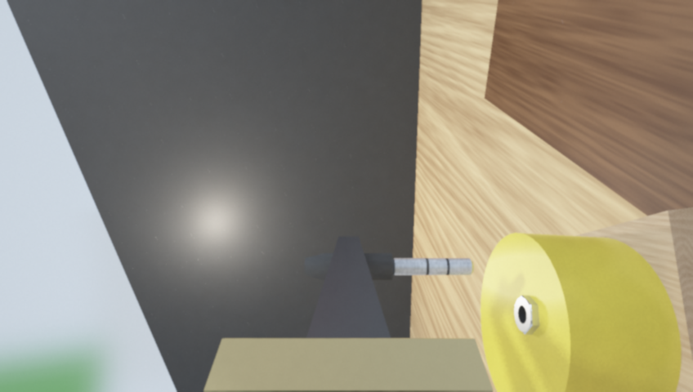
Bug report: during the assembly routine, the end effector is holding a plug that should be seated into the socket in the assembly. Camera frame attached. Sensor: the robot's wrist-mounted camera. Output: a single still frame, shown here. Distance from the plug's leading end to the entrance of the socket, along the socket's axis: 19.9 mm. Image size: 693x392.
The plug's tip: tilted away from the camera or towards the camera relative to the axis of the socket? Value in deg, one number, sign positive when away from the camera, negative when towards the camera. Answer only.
-3
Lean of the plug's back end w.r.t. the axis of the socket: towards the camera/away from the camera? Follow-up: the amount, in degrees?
3° away
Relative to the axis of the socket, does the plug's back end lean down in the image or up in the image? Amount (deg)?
3° down
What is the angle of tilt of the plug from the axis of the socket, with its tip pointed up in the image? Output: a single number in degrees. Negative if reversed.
3
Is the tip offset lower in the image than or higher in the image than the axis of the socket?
higher
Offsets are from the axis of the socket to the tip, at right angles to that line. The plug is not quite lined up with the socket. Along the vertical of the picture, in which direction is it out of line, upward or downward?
Upward
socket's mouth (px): x=522, y=314
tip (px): x=472, y=266
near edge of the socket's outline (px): x=526, y=315
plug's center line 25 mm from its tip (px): x=404, y=266
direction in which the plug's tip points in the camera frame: [1.00, 0.00, 0.00]
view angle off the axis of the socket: 64°
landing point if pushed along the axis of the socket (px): x=524, y=269
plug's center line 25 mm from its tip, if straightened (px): x=405, y=263
